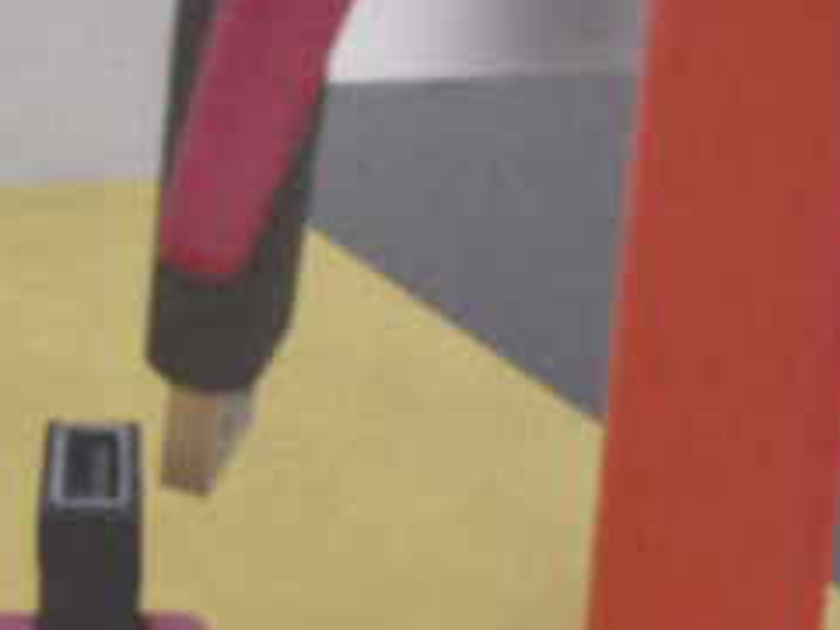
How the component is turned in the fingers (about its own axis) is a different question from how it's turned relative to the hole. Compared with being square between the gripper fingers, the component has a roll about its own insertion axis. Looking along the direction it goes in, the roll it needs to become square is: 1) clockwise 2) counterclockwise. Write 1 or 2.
2
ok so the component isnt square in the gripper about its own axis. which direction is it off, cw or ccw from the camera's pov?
cw
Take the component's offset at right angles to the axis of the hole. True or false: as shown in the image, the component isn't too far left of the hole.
True
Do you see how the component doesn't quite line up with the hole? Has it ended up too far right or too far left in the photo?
It's ended up too far right.
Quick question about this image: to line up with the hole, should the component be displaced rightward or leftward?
It should be displaced leftward.
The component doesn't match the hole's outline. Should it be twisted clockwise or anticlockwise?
anticlockwise
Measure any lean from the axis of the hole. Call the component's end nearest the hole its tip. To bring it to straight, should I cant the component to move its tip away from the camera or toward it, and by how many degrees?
Tip toward the camera, 11°
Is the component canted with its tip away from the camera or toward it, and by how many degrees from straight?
Tip away from the camera, 11°
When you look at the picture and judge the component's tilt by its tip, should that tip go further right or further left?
The tip should go further right.
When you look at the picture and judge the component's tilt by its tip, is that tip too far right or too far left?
The tip is too far left.
